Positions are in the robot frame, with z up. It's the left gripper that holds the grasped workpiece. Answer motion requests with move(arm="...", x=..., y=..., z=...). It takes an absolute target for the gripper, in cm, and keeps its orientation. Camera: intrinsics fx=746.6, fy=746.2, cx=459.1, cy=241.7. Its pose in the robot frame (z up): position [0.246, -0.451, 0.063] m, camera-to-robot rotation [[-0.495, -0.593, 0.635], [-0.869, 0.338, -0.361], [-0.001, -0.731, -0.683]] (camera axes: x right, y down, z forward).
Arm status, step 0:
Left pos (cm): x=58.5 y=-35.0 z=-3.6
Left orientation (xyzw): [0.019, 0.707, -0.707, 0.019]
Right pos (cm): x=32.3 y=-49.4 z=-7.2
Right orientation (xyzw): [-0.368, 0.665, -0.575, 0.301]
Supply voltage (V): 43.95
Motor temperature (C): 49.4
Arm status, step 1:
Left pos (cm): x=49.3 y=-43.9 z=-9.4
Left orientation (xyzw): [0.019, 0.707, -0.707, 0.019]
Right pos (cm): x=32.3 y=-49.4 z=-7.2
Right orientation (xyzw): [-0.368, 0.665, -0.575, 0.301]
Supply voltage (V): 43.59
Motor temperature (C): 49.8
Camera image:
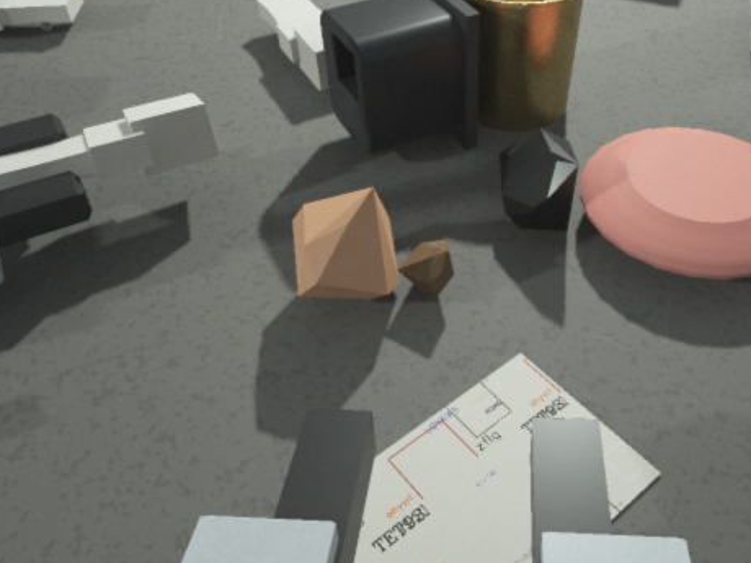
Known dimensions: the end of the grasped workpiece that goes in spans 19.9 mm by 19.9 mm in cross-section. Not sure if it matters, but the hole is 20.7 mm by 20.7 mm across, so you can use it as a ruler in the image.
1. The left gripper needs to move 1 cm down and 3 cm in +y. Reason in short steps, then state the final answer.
Now at x=49.3 y=-43.9 z=-9.4
Move by x=0.0 y=3.0 z=-1.0
x: 49.3 + 0.0 = 49.3
y: -43.9 + 3.0 = -40.9
z: -9.4 - 1.0 = -10.4
So: move(arm="left", x=49.3, y=-40.9, z=-10.4)
